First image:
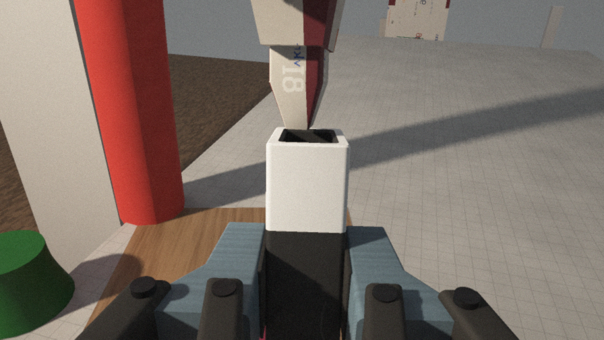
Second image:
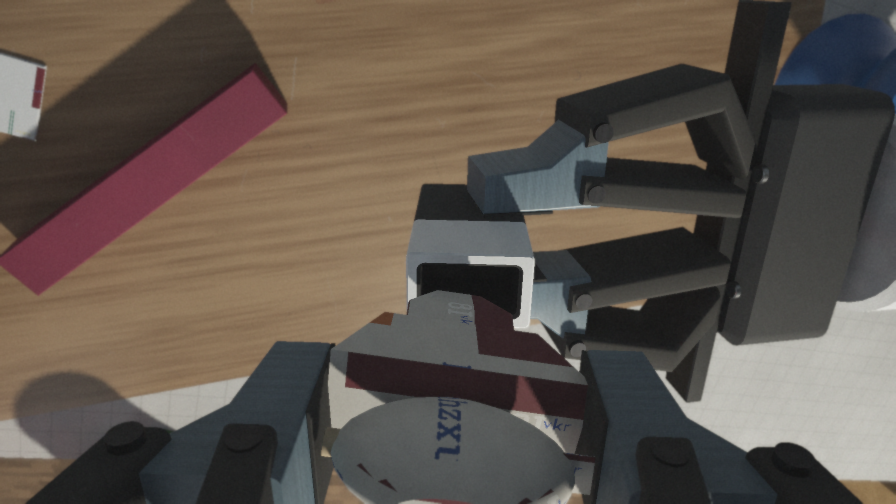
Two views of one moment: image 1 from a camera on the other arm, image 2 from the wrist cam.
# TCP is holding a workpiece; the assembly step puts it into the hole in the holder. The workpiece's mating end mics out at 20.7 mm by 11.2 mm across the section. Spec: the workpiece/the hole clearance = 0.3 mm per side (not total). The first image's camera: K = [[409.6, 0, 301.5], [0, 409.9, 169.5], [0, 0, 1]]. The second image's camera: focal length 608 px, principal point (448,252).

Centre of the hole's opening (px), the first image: (308,135)
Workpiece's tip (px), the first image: (299,126)
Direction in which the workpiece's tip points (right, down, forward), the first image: [-0.03, 0.97, 0.23]
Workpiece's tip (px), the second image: (457,304)
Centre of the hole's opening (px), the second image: (469,291)
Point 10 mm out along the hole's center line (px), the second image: (469,314)
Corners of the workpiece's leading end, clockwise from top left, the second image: (436,289), (481,296), (477,317), (433,311)
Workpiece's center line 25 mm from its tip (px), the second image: (455,371)
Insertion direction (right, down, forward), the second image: [0.03, -0.41, 0.91]
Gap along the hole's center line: 1.6 mm
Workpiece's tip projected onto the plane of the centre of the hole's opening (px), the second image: (457,300)
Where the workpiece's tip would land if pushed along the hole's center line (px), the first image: (299,133)

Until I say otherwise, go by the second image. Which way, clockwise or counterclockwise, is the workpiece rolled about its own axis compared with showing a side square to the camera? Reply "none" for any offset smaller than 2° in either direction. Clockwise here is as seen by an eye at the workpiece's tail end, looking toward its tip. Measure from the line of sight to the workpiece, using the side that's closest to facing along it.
Clockwise

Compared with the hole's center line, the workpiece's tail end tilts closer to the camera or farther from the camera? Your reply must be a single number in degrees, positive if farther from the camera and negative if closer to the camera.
0

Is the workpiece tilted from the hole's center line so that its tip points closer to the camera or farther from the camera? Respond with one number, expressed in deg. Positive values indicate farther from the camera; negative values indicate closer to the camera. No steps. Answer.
0

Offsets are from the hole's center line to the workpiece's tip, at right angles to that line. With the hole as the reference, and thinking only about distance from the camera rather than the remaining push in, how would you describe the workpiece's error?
Further from the camera than the target

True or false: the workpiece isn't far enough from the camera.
False

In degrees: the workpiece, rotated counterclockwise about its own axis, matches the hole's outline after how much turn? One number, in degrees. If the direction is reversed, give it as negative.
8

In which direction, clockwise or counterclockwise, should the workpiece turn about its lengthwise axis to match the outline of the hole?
Counterclockwise

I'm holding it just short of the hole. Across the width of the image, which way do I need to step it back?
To the right.

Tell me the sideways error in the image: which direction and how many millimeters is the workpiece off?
Left, 2.5 mm

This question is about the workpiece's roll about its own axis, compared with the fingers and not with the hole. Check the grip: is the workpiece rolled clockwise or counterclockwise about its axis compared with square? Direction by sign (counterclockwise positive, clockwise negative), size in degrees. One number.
-8

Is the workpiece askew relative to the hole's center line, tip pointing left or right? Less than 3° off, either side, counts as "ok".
ok
